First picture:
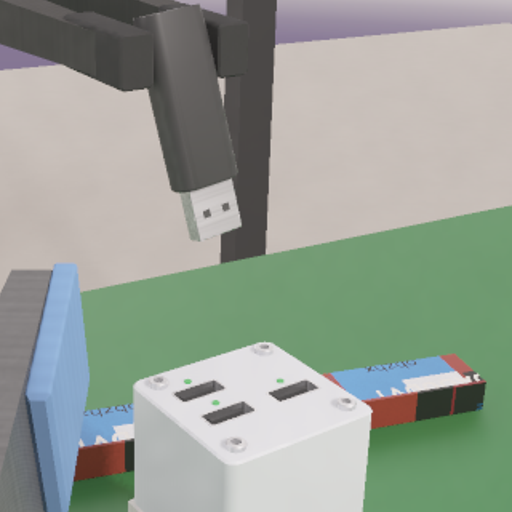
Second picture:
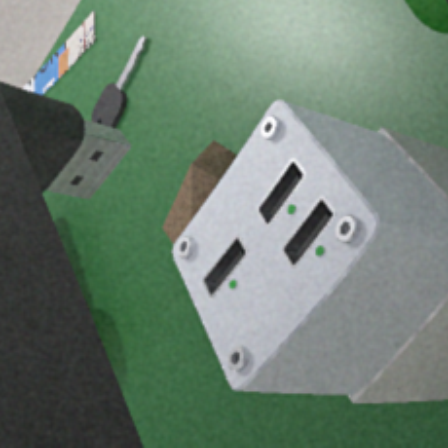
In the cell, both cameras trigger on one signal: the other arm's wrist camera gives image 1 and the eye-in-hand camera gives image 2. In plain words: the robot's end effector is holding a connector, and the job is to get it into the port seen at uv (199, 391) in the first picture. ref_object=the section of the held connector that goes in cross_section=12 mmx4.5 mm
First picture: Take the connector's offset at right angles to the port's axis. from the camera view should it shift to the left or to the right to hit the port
to the left
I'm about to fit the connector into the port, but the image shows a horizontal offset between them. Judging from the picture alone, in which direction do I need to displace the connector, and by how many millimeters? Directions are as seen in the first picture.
Left, 3.3 mm.
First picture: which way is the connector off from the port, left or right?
right
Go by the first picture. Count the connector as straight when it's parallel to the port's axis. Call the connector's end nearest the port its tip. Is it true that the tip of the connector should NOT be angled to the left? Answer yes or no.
no
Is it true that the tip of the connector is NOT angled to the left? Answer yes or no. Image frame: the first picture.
yes
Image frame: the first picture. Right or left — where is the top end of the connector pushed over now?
It is pushed over to the left.
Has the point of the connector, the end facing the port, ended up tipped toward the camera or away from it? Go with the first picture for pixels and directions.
Toward the camera
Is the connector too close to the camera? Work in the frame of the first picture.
Yes.
